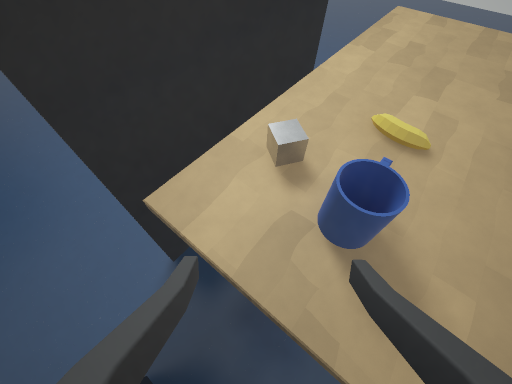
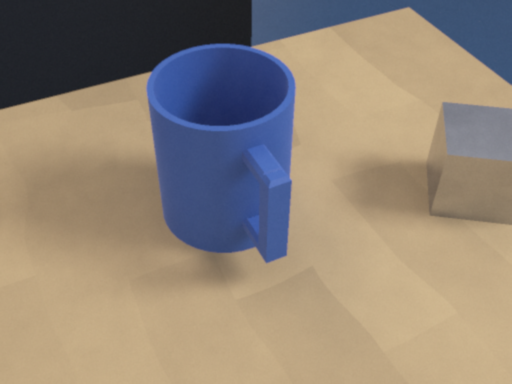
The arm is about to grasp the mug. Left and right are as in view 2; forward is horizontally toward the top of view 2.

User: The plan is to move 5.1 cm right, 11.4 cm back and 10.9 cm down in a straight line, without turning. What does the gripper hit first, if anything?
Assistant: The mug
